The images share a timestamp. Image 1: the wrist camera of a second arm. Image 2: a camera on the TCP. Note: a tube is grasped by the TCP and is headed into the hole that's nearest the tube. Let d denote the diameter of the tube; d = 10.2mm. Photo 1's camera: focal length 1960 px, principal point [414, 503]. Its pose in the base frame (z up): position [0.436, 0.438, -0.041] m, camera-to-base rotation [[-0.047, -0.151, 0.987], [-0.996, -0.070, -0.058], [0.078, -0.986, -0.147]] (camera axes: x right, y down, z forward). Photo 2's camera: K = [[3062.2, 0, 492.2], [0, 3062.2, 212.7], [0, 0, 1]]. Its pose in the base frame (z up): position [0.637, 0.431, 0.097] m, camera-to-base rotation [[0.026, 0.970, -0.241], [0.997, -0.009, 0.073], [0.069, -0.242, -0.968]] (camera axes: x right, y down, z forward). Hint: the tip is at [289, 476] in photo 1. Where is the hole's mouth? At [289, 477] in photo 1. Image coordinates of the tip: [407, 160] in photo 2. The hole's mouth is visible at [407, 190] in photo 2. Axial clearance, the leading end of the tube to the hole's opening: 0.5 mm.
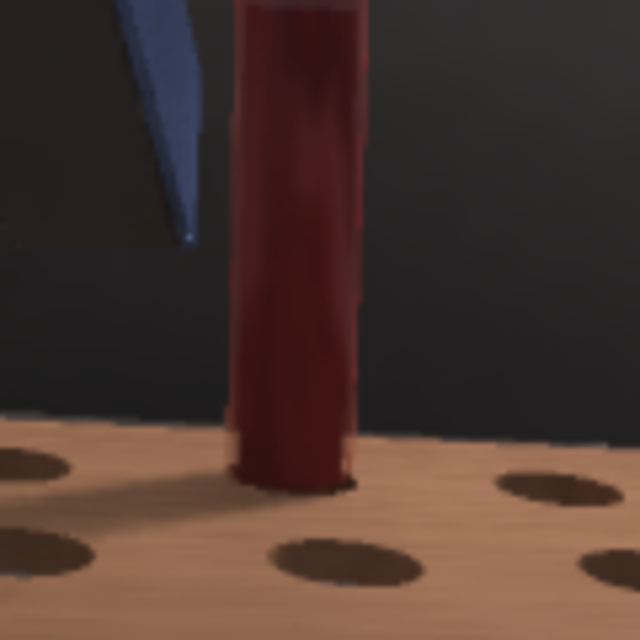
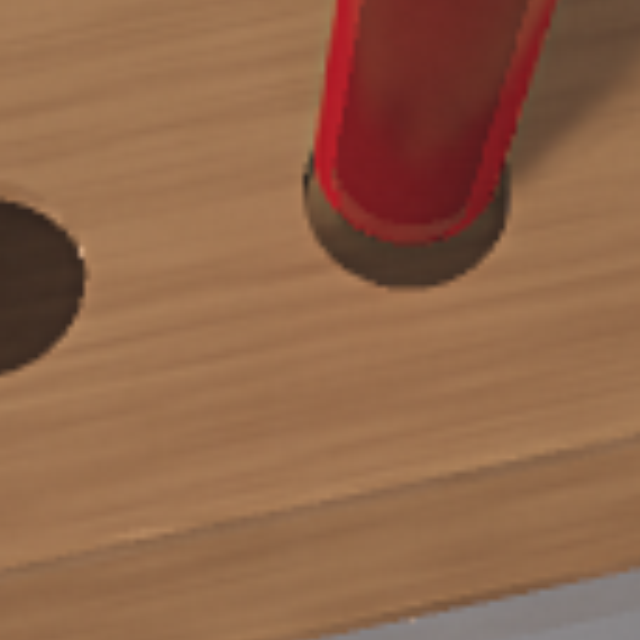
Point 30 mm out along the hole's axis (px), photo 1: [323, 108]
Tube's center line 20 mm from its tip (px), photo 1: [296, 230]
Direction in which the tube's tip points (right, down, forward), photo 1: [-0.04, 0.97, 0.24]
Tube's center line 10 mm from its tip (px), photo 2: [422, 92]
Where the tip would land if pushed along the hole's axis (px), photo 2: [406, 163]
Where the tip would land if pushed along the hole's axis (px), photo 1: [289, 481]
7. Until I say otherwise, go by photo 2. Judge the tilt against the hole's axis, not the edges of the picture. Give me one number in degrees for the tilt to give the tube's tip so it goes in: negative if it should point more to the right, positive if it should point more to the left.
-4°
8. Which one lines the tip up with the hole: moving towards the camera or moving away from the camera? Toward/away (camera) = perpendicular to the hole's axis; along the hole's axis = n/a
Towards
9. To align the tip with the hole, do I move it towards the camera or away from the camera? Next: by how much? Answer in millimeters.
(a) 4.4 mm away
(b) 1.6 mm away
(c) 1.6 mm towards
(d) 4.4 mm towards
c
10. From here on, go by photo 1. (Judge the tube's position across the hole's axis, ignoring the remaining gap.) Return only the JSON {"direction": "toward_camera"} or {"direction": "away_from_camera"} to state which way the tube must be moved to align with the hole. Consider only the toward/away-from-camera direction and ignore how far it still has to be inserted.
{"direction": "away_from_camera"}
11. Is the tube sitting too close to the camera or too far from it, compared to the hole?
Too close
